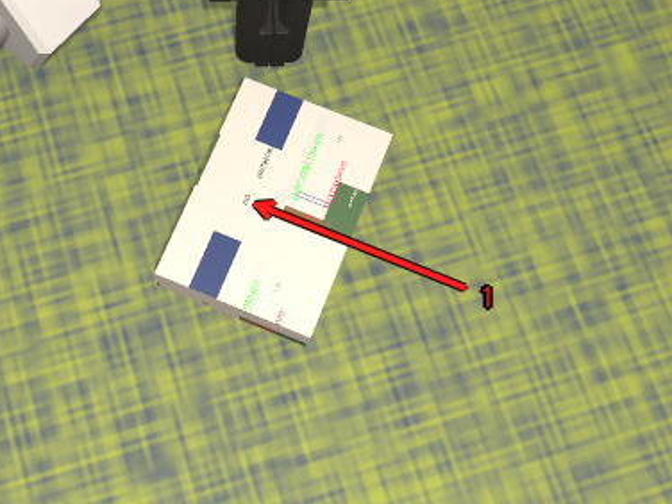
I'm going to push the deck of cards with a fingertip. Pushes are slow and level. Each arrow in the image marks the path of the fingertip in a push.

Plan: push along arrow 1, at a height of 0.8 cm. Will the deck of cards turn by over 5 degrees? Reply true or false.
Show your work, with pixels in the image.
The push goes from [463, 287] to [256, 204].
In the image, it goes mostly left.
The center of mass is at [274, 210].
The push's line passes through the center of mass.
Pushing left, through the center of mass, slides it with almost no turn.
Answer: false
